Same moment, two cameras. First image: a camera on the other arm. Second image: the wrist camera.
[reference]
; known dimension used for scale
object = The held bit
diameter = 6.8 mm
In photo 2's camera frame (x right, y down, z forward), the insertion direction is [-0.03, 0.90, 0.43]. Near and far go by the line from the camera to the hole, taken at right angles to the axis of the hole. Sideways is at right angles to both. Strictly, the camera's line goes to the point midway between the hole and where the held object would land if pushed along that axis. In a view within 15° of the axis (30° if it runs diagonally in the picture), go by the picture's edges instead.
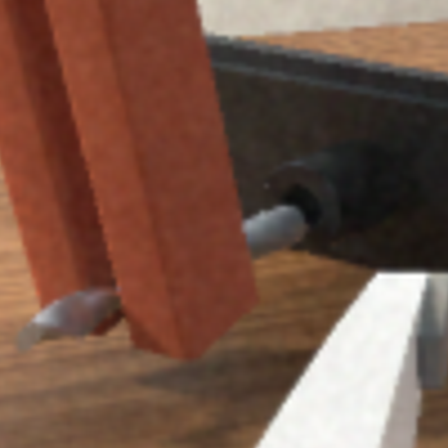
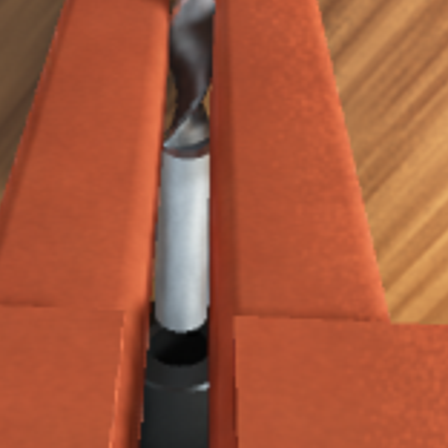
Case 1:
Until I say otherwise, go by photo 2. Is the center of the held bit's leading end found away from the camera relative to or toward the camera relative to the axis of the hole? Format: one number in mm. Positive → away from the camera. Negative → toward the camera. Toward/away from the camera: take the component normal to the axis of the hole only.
1.9

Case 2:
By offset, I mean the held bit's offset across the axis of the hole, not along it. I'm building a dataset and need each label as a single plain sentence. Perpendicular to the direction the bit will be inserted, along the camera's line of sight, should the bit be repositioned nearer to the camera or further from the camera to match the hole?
It should be repositioned nearer to the camera.

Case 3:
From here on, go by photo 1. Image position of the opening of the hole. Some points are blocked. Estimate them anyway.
(300, 208)

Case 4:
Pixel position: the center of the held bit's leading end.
(292, 222)

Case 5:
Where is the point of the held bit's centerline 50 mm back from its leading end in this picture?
(94, 308)

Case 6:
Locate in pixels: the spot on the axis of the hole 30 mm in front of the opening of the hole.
(189, 256)

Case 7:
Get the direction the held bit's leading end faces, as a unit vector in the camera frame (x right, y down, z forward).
[0.47, -0.21, 0.86]

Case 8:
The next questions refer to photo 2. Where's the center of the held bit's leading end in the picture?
(180, 316)

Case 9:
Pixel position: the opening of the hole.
(179, 340)

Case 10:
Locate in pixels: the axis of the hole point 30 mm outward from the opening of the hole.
(187, 153)

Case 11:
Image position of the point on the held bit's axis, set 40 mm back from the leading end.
(190, 60)

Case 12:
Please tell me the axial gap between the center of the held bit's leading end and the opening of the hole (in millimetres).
2.4 mm

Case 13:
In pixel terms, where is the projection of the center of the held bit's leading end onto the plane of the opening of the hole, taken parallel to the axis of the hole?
(180, 329)

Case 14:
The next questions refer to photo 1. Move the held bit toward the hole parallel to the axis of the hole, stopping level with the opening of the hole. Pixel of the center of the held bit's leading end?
(300, 219)
